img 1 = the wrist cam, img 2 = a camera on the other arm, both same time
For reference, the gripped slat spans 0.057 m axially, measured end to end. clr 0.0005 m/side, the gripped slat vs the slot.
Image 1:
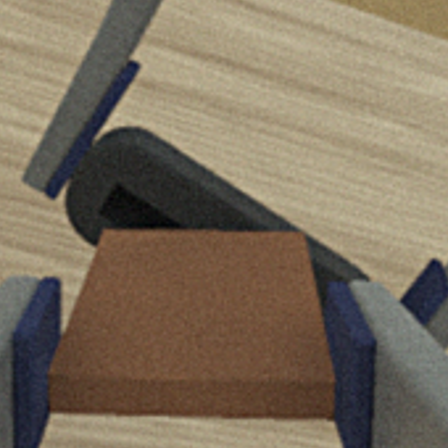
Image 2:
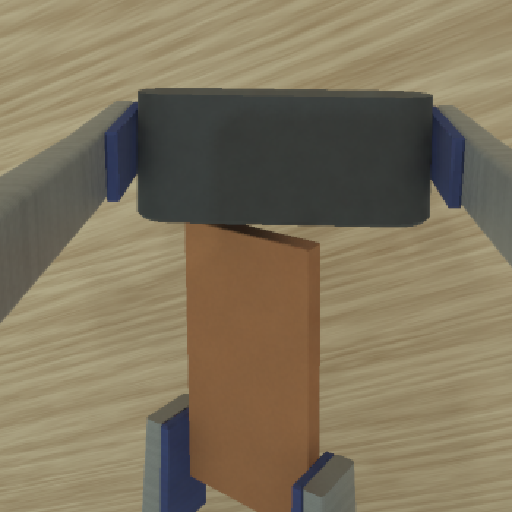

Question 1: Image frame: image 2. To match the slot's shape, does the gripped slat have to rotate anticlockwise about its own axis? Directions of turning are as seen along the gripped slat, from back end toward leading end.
No
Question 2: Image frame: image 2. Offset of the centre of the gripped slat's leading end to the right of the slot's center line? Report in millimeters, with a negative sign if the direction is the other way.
0.3
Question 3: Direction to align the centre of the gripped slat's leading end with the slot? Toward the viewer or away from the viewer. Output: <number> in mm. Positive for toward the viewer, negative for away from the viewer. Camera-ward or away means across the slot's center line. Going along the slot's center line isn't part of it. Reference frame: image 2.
-2.5
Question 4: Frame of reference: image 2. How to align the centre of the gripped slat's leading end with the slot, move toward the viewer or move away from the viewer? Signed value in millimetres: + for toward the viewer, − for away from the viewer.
-2.5
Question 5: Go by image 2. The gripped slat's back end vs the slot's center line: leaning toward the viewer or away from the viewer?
Away
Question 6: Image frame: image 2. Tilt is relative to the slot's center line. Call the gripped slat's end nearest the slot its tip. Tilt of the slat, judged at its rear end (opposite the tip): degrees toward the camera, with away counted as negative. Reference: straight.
-4.2°
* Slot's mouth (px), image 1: [191, 253]
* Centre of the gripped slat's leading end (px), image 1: [203, 245]
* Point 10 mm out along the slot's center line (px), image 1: [191, 268]
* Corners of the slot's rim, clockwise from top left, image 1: [116, 182], [286, 293], [265, 322], [96, 213]
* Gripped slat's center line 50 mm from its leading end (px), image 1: [192, 372]
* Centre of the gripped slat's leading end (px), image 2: [249, 230]
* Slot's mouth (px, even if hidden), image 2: [248, 212]
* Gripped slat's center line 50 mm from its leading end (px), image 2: [251, 468]
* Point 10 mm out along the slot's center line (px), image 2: [247, 262]
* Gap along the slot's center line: 2.7 mm
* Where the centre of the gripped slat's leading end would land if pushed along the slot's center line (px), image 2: [249, 216]
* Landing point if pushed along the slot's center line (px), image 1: [203, 241]
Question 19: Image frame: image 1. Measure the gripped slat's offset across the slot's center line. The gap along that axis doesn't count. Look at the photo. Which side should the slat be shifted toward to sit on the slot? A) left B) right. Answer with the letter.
A
